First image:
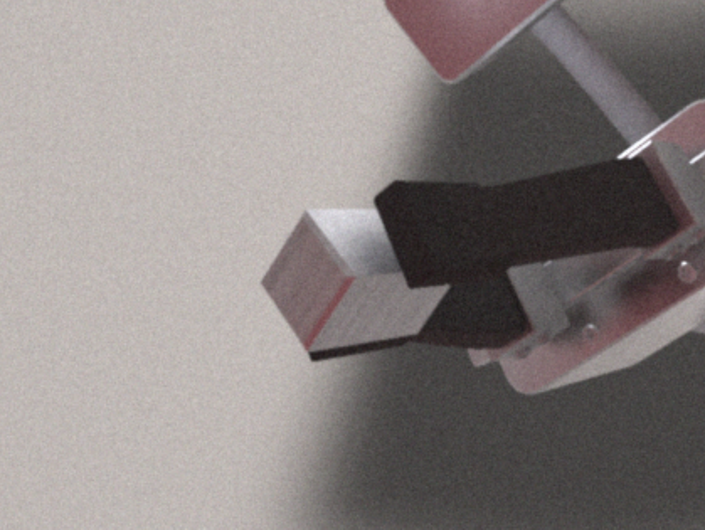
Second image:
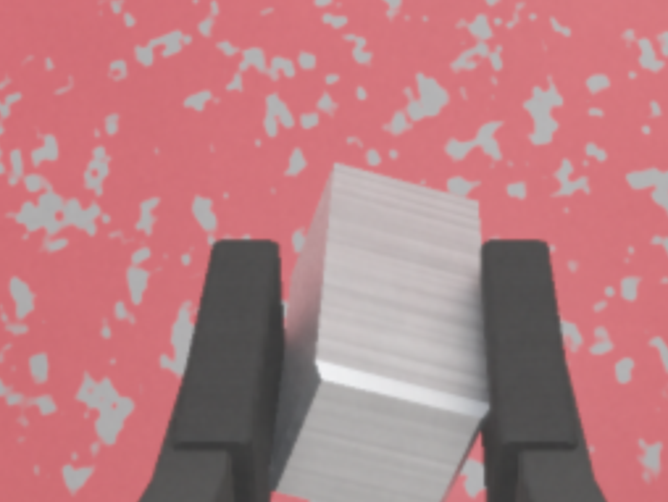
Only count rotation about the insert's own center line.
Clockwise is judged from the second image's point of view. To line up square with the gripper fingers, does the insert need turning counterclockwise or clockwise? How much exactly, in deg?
19° counterclockwise
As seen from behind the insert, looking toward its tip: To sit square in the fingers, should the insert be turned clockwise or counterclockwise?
Counterclockwise
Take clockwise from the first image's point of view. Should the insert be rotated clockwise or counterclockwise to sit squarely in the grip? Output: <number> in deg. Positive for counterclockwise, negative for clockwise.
-19
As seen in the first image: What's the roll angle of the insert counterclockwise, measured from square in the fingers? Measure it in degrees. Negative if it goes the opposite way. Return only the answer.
19
